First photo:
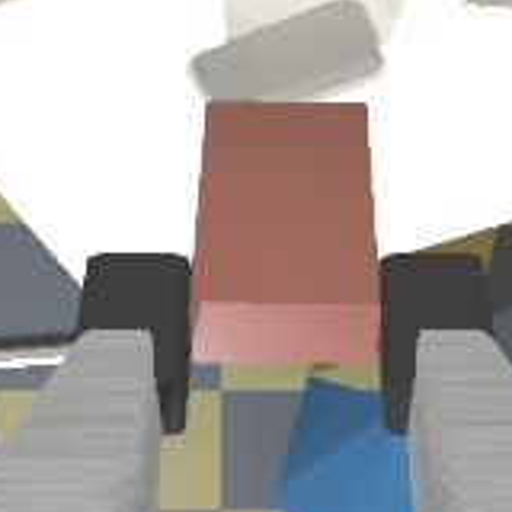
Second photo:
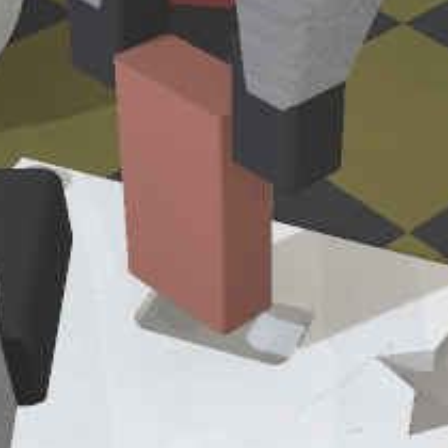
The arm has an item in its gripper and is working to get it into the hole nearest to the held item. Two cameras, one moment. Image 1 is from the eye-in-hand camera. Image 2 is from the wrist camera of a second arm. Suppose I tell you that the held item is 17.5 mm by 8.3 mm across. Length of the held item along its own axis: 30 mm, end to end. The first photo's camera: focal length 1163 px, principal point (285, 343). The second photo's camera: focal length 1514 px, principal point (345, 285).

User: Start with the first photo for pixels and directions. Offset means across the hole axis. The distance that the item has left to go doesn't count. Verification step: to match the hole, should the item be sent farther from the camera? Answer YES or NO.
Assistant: NO

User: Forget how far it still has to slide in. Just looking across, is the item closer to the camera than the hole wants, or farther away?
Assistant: farther away

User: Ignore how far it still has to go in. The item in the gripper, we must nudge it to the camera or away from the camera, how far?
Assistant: To the camera, 3.6 mm.

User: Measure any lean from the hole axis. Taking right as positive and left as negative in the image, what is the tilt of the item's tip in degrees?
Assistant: 2°

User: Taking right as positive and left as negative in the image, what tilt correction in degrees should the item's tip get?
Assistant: -2°

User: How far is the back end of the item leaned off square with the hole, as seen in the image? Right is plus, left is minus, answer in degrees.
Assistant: -2°

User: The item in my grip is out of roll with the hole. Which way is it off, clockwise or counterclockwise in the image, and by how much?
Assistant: Clockwise, by 23°.

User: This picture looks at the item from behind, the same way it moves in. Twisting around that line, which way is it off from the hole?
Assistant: Clockwise.

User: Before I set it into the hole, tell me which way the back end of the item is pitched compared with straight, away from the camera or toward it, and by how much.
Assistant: Toward the camera by 3°
